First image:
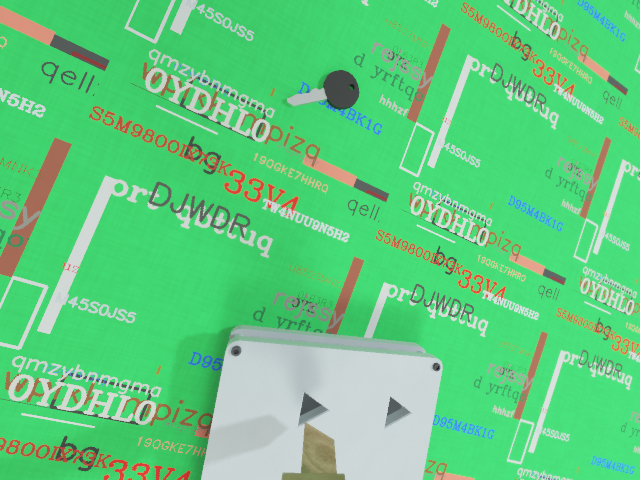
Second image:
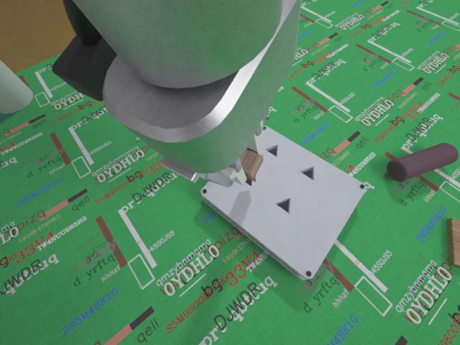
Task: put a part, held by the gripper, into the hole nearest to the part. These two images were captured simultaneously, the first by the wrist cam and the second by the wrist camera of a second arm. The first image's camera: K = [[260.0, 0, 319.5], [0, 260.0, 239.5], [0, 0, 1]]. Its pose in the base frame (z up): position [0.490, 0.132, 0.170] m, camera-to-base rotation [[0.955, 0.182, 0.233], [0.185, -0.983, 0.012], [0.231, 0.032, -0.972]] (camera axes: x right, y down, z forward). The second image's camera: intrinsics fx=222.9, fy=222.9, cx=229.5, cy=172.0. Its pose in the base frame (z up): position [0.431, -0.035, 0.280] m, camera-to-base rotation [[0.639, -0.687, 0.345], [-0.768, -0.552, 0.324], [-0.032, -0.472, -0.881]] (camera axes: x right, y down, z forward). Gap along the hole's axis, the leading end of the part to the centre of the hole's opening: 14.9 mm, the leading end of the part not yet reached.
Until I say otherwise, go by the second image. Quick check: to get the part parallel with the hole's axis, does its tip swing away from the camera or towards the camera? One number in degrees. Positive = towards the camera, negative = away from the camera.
11
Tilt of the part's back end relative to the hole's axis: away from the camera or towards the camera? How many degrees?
11 degrees towards
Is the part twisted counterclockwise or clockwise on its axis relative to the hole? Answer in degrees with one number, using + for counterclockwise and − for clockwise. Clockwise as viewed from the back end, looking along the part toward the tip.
9
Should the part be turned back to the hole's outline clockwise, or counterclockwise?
clockwise
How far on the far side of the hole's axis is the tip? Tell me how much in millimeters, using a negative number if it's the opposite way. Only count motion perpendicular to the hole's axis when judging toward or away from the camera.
-2.6
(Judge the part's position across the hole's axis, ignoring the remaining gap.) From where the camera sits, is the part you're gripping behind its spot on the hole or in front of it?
In front
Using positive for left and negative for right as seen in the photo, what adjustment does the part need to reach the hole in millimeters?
+4.2 mm
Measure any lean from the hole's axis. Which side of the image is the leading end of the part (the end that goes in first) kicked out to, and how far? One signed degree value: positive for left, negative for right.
-8°
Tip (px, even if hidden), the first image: (314, 437)
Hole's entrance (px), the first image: (310, 409)
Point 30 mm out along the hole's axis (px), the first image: (322, 452)
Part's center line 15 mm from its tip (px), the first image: (313, 461)
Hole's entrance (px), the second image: (247, 178)
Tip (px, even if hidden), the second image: (251, 175)
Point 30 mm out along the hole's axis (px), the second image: (248, 167)
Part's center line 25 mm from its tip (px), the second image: (249, 168)
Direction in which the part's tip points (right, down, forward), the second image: [0.19, 0.31, 0.93]
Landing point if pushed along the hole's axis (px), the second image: (250, 180)
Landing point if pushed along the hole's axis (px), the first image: (308, 418)
